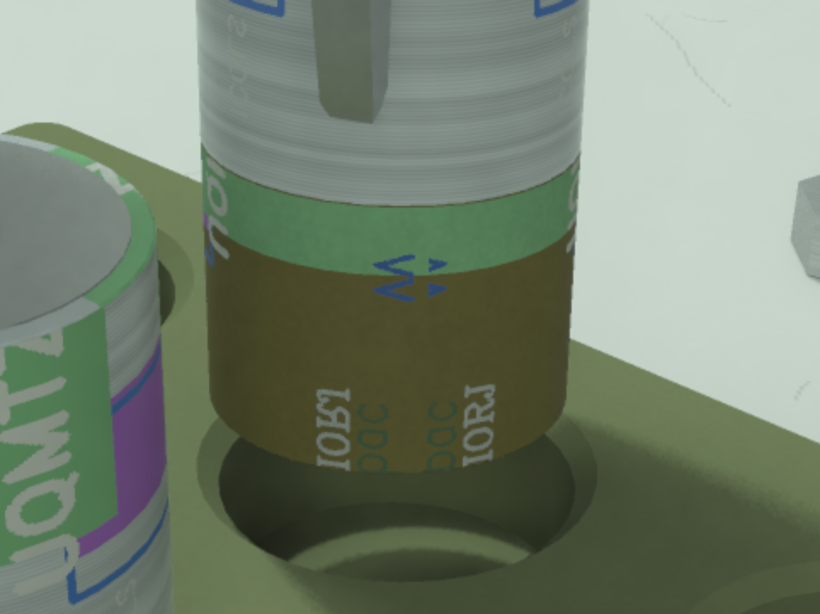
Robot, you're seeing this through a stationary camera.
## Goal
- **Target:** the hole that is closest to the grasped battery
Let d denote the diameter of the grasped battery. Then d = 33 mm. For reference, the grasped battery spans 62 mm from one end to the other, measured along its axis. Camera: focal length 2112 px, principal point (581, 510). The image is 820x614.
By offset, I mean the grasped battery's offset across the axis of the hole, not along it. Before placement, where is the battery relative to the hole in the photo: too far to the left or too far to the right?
It's too far to the left.
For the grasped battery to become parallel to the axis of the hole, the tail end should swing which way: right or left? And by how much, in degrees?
Right, 1 degree
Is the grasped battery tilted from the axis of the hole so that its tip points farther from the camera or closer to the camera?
Closer
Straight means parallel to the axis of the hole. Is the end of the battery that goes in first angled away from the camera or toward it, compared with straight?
toward
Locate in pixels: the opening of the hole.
(398, 462)
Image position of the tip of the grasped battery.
(389, 390)
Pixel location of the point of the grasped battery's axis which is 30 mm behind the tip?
(392, 78)
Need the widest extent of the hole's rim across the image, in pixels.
357 px
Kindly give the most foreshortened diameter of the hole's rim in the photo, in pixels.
197 px
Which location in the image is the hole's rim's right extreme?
(575, 467)
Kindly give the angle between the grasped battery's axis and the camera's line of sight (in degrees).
63 degrees
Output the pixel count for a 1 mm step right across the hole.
10.5
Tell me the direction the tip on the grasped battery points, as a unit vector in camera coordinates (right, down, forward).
[-0.06, 0.86, 0.50]
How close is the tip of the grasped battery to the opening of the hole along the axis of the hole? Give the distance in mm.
8 mm
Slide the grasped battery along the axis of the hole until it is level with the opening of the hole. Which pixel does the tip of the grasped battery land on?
(387, 463)
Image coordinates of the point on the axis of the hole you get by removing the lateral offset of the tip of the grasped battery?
(400, 389)
